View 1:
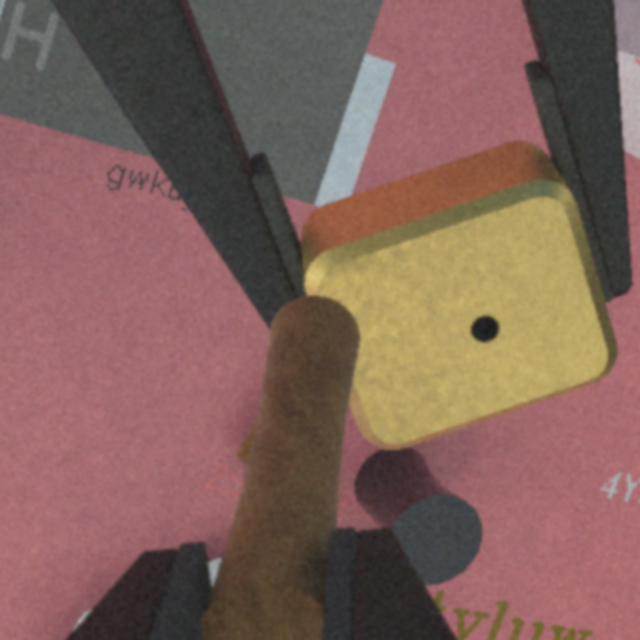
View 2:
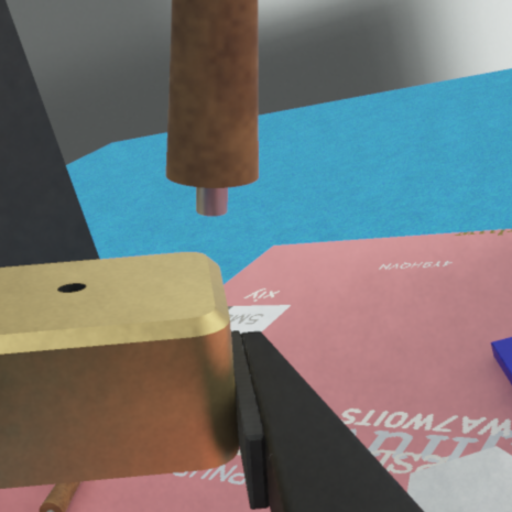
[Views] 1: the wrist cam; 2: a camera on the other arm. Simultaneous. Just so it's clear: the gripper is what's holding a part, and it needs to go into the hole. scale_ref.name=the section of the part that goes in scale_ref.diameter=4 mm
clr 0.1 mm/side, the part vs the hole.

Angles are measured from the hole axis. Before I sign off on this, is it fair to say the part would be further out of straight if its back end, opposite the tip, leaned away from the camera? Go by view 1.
No

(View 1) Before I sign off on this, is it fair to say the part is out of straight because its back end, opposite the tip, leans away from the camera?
No

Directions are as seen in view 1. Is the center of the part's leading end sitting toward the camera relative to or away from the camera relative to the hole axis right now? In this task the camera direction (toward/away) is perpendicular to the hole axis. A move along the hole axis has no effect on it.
toward

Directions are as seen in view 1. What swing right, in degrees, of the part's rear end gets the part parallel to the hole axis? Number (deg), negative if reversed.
+5

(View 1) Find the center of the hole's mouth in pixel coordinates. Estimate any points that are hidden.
[485, 329]

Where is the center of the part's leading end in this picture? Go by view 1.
[317, 324]

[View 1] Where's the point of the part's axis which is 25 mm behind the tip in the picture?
[304, 403]

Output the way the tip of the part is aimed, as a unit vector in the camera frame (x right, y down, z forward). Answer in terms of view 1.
[-0.04, -0.39, 0.92]

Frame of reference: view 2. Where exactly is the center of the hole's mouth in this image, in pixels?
[71, 287]

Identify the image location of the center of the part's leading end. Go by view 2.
[211, 211]

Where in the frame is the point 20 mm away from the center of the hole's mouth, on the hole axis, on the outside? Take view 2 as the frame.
[54, 152]

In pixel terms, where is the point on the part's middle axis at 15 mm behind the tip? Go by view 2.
[213, 92]

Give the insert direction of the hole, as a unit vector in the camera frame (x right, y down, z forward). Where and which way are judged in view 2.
[0.07, 0.95, 0.31]

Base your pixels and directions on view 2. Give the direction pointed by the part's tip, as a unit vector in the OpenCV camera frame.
[-0.01, 0.94, 0.35]

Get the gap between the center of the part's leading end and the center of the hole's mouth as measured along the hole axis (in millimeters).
13.3 mm

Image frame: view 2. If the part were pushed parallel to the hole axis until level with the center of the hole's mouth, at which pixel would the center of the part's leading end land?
[219, 310]

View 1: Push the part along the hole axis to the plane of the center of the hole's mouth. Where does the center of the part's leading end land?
[313, 286]
